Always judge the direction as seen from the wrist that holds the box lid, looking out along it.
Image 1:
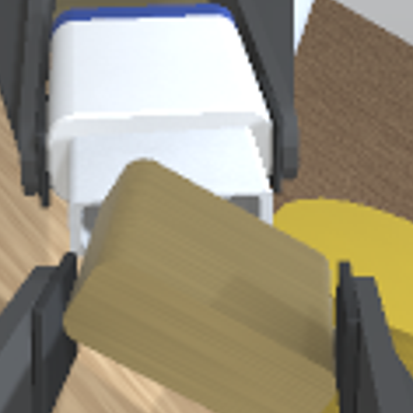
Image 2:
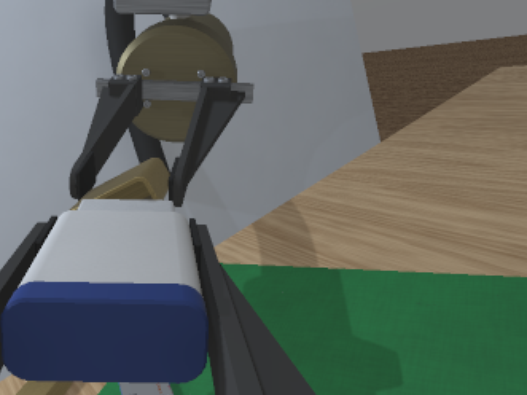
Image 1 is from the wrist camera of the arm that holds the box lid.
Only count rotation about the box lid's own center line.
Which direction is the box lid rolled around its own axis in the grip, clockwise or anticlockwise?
Clockwise

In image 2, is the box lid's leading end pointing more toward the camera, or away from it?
Toward
